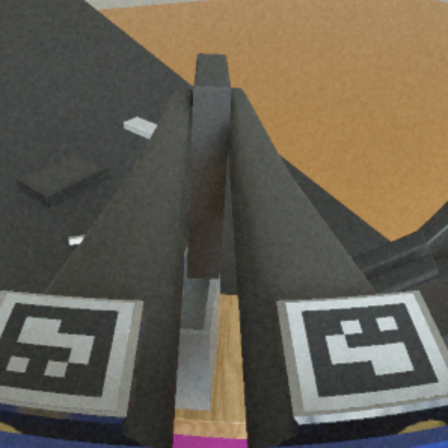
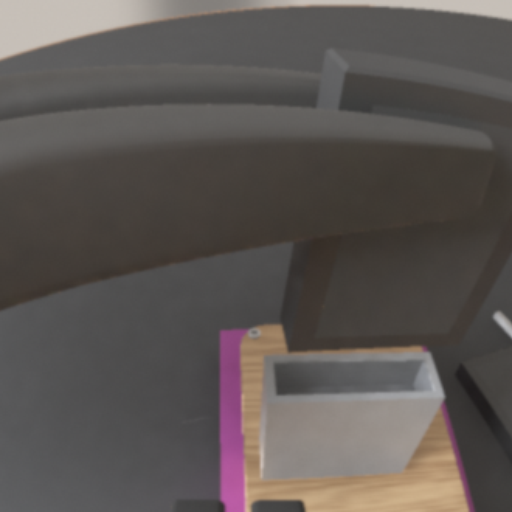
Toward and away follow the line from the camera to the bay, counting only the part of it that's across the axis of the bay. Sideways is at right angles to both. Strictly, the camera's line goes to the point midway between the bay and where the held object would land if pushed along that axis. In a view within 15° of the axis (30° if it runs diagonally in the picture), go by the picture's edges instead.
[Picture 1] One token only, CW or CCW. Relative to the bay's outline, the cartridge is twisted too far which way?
CCW

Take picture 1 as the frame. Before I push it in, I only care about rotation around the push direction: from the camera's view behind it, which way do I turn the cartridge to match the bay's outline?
Clockwise

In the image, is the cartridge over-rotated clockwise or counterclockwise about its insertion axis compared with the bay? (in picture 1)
counterclockwise

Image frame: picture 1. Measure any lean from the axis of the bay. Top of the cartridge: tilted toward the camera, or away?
Away

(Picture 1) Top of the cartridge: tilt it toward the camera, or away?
Toward

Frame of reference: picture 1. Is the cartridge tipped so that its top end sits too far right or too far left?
right

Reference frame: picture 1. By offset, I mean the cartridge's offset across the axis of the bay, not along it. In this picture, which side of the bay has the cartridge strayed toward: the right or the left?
It has strayed toward the right.
